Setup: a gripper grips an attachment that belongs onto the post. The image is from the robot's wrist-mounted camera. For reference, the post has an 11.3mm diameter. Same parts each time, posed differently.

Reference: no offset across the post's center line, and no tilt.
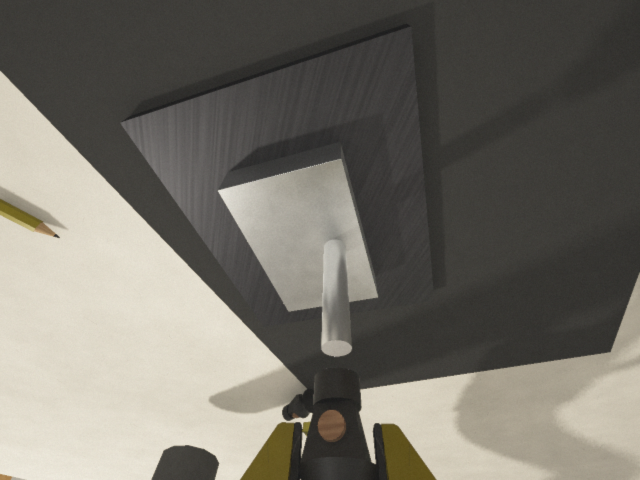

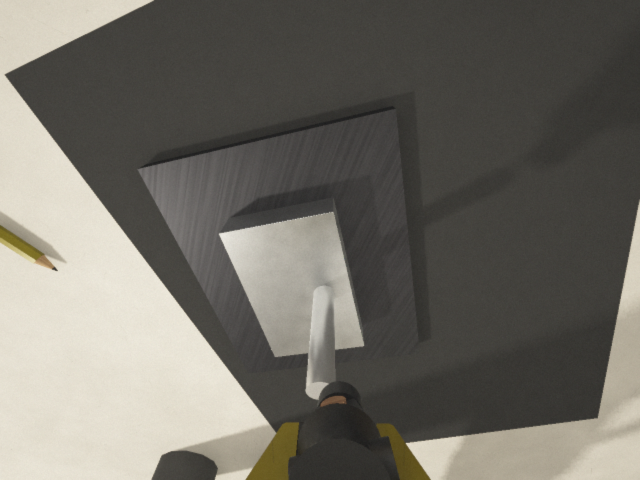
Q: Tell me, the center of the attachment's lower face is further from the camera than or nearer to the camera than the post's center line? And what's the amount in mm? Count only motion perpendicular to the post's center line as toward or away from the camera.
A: 3 mm nearer

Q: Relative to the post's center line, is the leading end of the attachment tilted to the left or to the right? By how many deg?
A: 2 degrees right

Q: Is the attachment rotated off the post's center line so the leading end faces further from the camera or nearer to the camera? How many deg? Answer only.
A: 35 degrees further

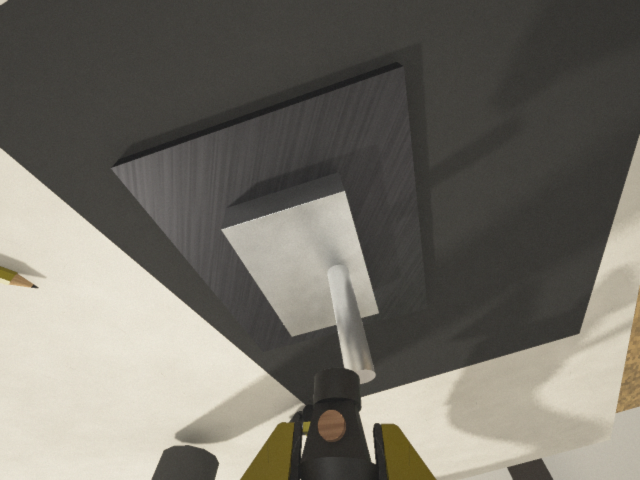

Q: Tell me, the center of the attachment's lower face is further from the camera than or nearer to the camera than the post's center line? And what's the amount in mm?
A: 13 mm nearer

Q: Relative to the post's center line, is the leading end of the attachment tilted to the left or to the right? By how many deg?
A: 8 degrees right

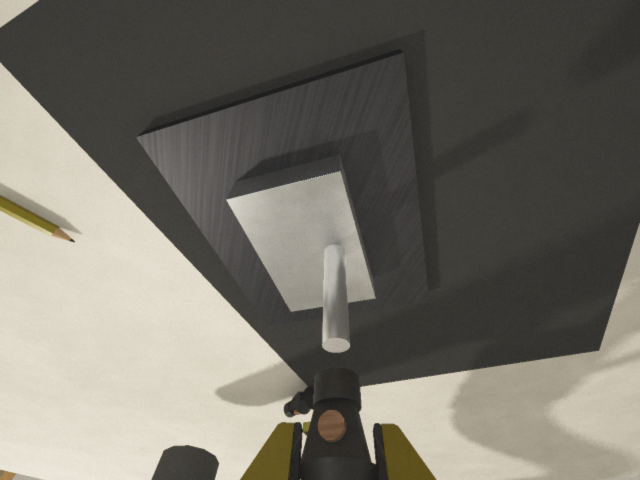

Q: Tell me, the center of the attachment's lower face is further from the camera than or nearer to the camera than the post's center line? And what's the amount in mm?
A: 9 mm nearer

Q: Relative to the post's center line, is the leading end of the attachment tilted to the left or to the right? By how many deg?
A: 0 degrees

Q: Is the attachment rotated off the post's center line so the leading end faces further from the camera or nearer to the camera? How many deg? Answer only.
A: 0 degrees

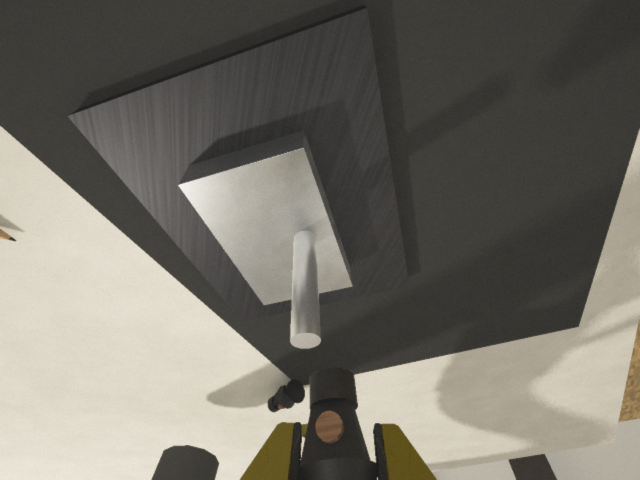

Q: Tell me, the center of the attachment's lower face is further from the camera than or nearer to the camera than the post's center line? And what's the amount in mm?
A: 2 mm further

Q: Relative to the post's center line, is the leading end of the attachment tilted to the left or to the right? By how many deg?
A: 0 degrees

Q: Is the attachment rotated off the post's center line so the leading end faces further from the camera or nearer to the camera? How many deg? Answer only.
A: 1 degree further

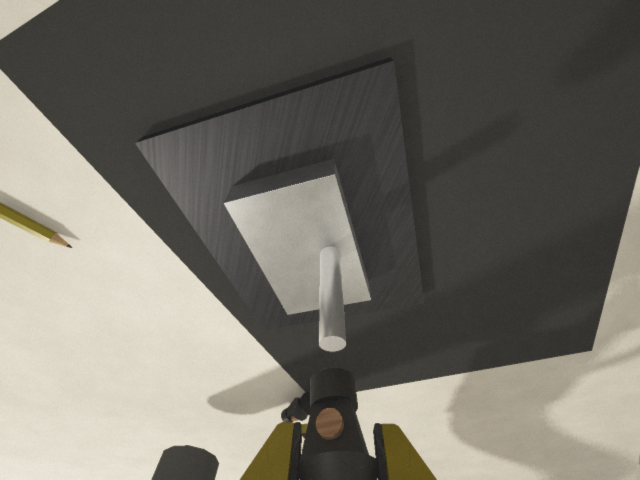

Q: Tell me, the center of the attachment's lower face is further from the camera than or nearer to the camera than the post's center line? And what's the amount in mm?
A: 9 mm nearer

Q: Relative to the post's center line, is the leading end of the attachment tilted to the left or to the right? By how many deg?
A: 2 degrees left

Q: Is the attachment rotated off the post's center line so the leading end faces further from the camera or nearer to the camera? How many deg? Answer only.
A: 3 degrees further

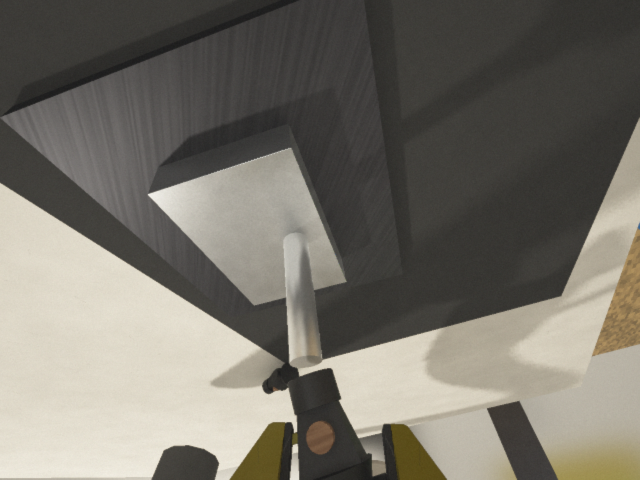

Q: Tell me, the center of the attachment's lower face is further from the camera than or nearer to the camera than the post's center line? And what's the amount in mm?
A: 1 mm nearer

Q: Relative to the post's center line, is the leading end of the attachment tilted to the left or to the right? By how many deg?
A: 11 degrees left

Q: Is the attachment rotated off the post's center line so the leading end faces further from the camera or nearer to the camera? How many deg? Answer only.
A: 11 degrees nearer

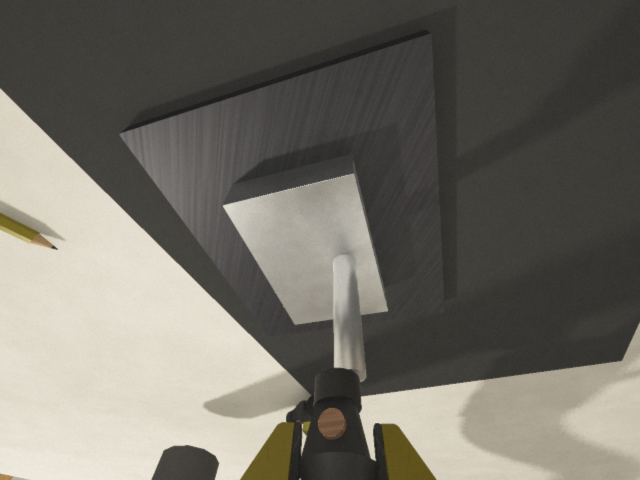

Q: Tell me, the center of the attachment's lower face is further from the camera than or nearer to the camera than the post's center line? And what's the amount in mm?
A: 1 mm nearer

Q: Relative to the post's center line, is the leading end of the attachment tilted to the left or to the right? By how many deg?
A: 0 degrees

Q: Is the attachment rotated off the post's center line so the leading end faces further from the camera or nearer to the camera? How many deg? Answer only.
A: 5 degrees further
